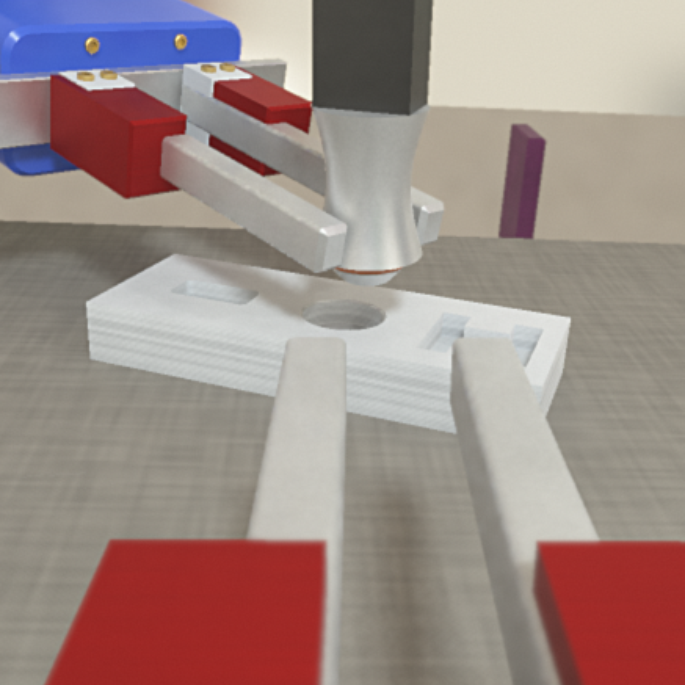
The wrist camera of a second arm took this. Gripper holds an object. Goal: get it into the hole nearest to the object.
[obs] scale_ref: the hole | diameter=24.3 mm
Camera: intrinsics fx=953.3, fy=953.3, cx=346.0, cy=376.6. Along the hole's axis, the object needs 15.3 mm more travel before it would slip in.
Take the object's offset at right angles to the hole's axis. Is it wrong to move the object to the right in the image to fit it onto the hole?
Yes
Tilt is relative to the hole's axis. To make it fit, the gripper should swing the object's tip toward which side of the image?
Left
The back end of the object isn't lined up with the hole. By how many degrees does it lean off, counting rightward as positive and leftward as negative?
-1.7°
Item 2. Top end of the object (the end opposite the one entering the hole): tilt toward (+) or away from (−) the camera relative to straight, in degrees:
2.1°
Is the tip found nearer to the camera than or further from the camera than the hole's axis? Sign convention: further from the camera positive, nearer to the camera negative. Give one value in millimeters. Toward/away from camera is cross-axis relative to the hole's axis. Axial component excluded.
-10
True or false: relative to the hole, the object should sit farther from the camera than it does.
True
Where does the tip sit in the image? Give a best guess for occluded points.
(366, 277)
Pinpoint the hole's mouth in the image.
(343, 314)
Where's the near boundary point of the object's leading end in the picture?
(365, 286)
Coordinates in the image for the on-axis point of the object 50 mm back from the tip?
(370, 93)
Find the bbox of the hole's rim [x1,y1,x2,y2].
[302, 299, 383, 329]
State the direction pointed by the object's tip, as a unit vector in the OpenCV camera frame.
[-0.02, 0.89, 0.45]
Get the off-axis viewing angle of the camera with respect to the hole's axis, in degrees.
69.1°
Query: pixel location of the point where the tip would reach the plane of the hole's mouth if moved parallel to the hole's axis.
(363, 328)
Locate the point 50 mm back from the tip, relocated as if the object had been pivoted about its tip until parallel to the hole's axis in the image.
(376, 92)
